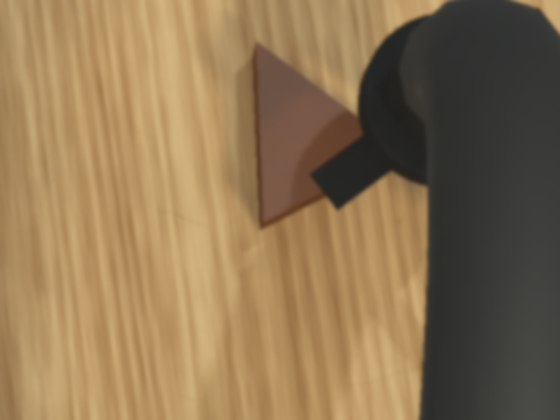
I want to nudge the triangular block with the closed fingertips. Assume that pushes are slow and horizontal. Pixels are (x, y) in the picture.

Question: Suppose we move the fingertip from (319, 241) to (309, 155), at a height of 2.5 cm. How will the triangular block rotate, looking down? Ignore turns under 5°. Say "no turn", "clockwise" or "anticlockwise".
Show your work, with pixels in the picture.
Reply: In the picture, it goes mostly up.
The center of mass is at (304, 143).
The push's line passes through the center of mass.
Pushing up, through the center of mass, slides it with almost no turn.
Answer: no turn
